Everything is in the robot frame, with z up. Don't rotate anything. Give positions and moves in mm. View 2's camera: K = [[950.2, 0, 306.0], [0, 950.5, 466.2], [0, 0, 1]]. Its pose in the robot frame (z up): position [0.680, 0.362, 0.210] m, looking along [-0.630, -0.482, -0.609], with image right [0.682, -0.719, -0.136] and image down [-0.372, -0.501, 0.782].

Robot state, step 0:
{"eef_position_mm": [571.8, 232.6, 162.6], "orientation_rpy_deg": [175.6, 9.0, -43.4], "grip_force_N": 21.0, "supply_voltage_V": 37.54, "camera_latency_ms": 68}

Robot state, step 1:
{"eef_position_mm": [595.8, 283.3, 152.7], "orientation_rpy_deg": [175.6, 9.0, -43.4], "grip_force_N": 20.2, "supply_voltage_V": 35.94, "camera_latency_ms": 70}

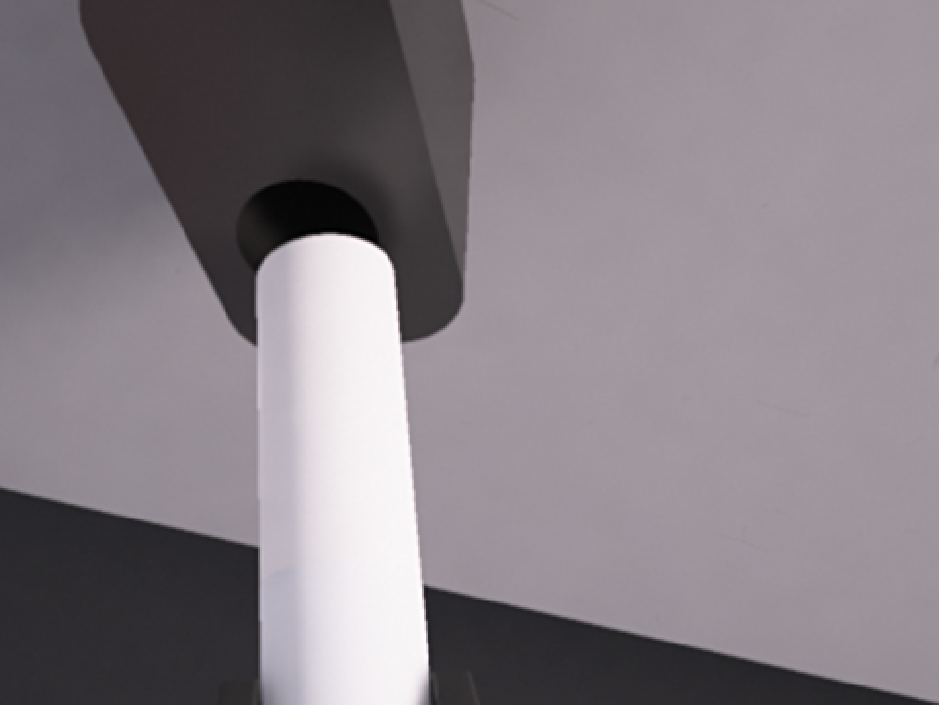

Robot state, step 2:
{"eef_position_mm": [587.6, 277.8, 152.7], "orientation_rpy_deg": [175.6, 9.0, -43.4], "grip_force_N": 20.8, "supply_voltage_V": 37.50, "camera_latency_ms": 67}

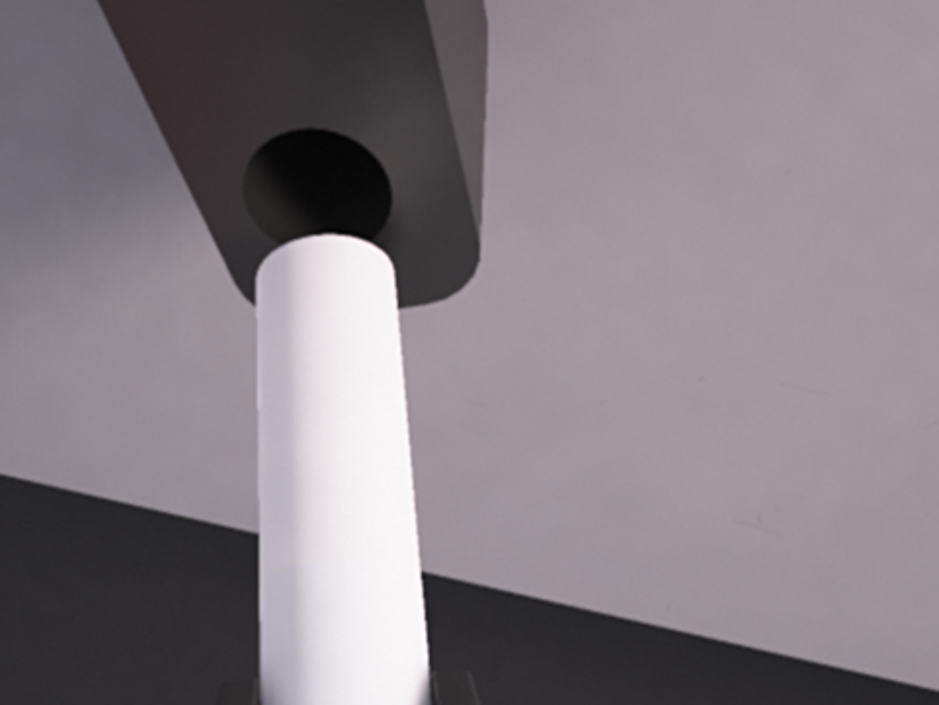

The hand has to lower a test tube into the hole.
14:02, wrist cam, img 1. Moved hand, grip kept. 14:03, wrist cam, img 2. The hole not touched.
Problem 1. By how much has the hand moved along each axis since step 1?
[-8.2, -5.5, 0.0]
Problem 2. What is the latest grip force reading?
20.8 N
